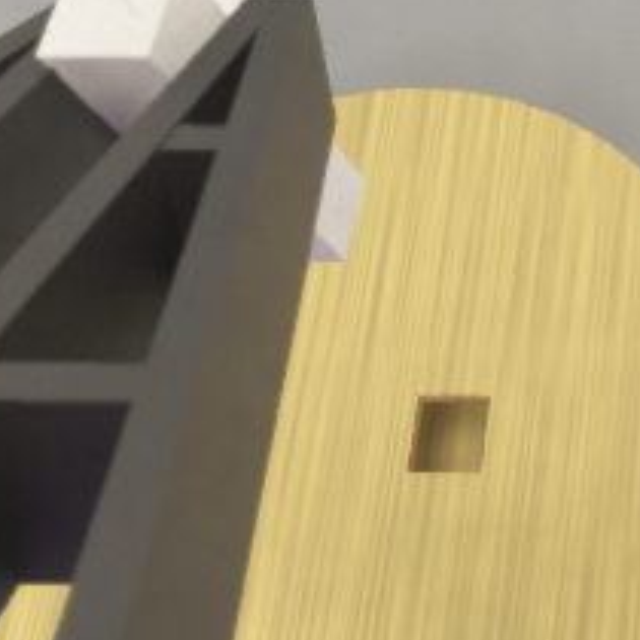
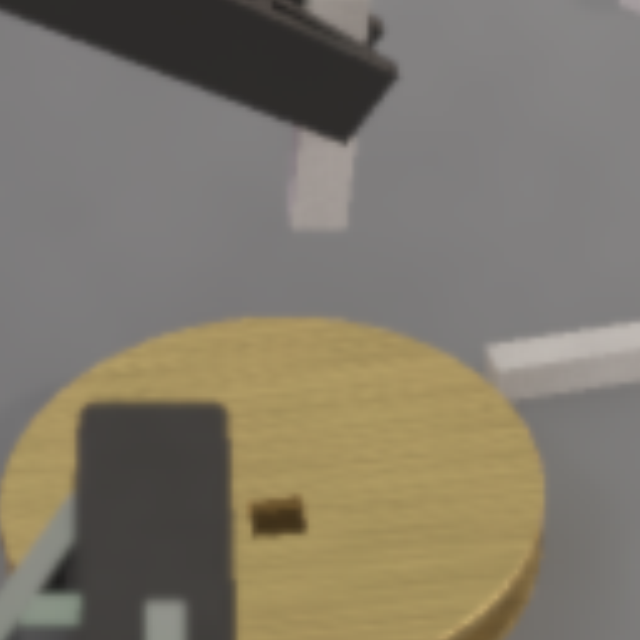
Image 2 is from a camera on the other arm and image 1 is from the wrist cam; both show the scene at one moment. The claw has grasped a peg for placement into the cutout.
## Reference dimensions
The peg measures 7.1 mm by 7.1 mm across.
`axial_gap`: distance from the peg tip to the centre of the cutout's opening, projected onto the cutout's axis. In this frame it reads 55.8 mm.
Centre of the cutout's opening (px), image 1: [447, 434]
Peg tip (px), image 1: [313, 220]
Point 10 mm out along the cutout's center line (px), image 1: [421, 418]
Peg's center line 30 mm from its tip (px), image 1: [126, 24]
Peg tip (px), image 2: [315, 216]
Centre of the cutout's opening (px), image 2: [276, 515]
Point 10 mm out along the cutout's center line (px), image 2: [273, 466]
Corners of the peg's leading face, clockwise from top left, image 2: [286, 203], [339, 204], [345, 230], [291, 229]
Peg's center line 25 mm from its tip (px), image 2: [333, 38]
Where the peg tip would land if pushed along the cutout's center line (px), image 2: [329, 526]
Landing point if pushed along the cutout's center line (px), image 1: [487, 366]

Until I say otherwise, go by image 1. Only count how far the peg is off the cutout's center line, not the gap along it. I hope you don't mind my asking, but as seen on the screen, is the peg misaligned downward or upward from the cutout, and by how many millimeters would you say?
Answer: Upward, 7.6 mm

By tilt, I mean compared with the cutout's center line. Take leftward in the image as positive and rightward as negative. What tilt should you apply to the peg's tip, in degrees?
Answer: 4°

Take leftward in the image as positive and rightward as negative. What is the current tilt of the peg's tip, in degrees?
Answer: -4°

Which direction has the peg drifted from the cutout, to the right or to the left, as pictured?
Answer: It has drifted to the right.

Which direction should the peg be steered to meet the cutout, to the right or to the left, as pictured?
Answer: It should be steered to the left.

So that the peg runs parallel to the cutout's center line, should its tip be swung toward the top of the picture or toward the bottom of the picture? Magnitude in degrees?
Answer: Up, 7 deg

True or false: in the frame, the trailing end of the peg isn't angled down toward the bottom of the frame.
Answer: True

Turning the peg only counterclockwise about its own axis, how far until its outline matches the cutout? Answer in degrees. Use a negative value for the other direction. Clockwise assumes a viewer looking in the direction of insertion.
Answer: +1

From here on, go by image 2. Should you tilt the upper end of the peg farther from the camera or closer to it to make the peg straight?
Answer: closer
